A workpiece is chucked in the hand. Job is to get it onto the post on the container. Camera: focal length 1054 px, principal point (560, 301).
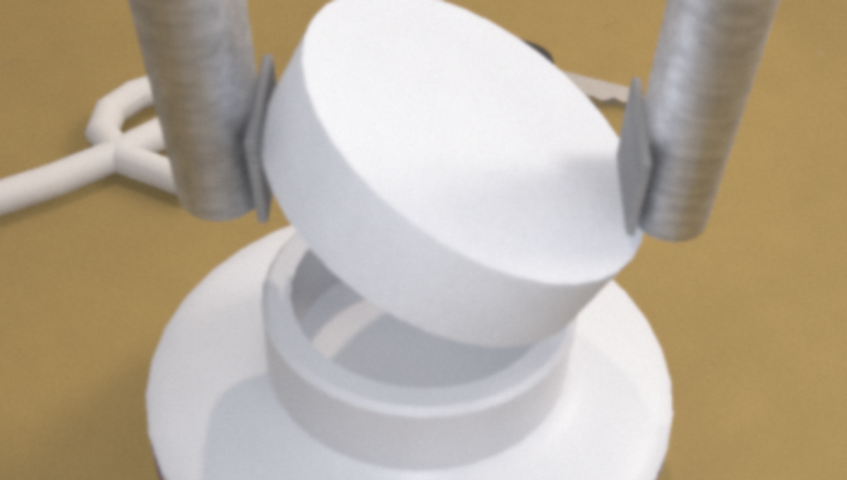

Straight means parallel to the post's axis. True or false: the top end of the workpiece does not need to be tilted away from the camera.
False

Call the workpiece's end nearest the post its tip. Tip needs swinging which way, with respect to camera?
Toward the camera.

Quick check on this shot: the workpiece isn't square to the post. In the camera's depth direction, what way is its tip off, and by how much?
Away from the camera, 1.8°

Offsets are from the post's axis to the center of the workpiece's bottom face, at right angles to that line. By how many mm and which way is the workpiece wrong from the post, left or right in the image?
1.3 mm right

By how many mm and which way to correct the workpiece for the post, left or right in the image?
1.3 mm left

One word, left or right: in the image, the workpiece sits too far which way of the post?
right

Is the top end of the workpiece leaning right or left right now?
Right

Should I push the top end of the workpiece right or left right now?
Left

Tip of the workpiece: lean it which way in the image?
Right

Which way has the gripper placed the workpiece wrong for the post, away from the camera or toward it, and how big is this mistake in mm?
Away from the camera, 2.7 mm.

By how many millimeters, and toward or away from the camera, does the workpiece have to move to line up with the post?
2.7 mm toward the camera.

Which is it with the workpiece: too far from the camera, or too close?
Too far from the camera, 2.7 mm.
